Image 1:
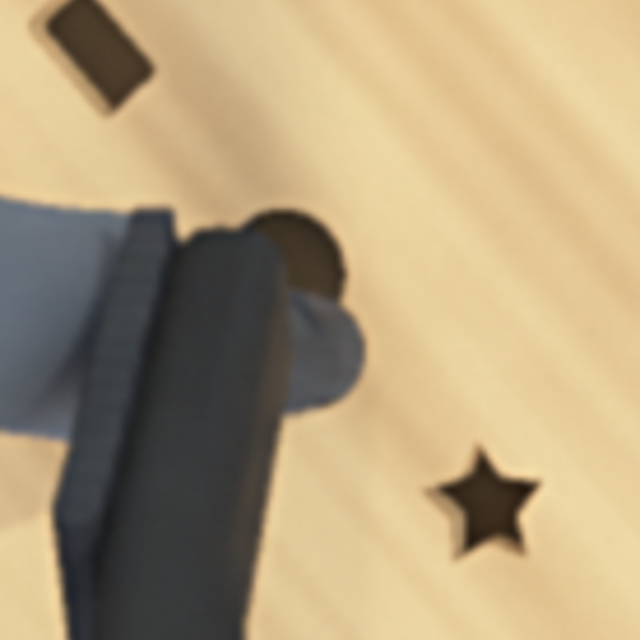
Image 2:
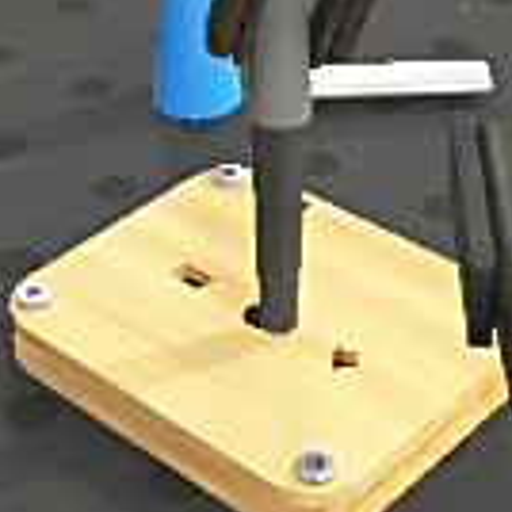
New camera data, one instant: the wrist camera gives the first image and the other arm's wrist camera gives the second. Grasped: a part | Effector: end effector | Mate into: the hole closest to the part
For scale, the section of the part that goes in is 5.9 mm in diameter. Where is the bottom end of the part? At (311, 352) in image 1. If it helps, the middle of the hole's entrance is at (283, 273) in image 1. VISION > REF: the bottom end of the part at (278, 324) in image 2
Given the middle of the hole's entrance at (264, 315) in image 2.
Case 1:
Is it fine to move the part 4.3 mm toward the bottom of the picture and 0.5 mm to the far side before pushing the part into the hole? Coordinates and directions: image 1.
No. That move goes the wrong way. Swing the part's rear end 6.3° toward the bottom of the picture and 4.1° to the far side, pivoting on its leading end. Move the part 4.3 mm toward the top of the picture and 0.5 mm to the far side. Then guide it straight in.
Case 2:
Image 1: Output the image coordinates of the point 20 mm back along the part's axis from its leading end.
(205, 339)
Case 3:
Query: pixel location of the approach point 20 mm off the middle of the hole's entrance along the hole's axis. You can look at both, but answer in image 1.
(160, 306)
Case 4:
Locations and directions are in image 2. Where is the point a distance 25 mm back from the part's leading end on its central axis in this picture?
(278, 177)
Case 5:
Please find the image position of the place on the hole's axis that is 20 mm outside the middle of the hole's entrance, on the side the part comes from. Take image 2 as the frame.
(261, 208)
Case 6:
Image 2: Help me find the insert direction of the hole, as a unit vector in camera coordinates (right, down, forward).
[0.04, 0.89, 0.44]
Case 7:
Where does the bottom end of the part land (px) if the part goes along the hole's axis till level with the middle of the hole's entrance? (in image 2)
(278, 330)
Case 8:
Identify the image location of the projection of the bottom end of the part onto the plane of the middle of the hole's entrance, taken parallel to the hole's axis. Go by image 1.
(317, 350)
